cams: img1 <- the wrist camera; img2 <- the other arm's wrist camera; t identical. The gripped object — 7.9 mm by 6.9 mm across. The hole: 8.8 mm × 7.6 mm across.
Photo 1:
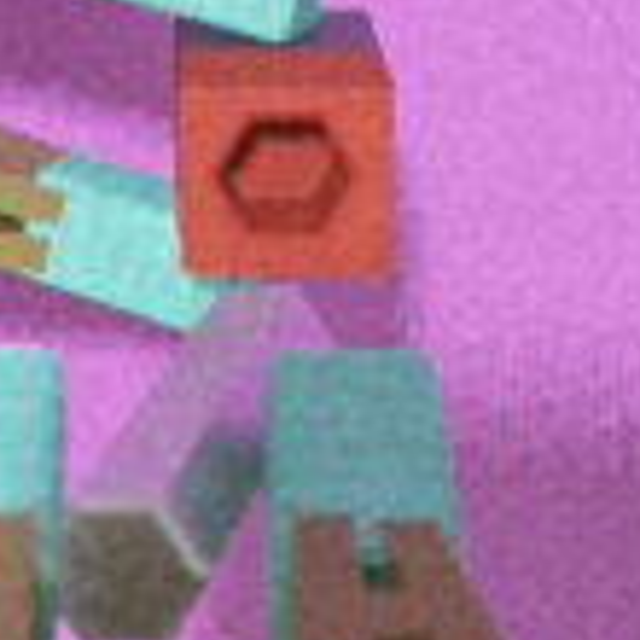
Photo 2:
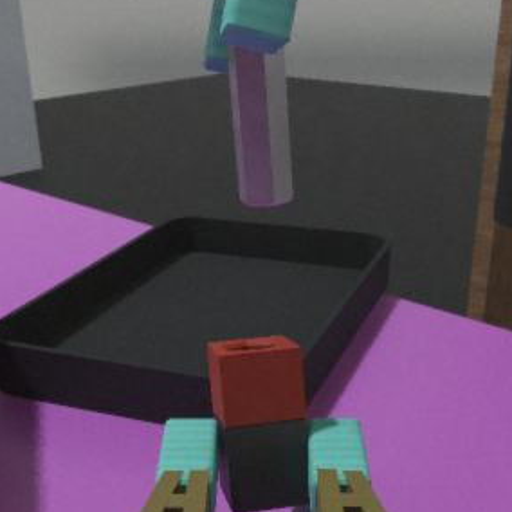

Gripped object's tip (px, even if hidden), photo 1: (264, 342)
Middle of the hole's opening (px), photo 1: (284, 181)
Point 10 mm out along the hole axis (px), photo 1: (292, 226)
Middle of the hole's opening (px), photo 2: (252, 345)
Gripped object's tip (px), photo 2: (266, 201)
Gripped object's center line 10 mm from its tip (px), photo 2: (261, 130)
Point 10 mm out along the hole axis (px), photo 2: (246, 278)
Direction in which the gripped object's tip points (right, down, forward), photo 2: [0.08, 0.92, 0.39]
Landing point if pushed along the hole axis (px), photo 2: (277, 344)
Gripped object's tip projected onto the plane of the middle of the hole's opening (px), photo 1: (252, 233)

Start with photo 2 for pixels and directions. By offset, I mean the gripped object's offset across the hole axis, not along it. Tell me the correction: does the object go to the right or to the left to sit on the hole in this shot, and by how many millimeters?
To the left, 3.7 millimeters

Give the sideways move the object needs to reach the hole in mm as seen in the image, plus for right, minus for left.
-3.7 mm

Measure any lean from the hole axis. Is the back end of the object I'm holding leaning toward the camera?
Yes.

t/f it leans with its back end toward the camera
true

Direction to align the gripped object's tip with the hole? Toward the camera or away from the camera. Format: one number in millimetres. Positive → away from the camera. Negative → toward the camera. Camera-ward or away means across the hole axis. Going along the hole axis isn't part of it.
1.3
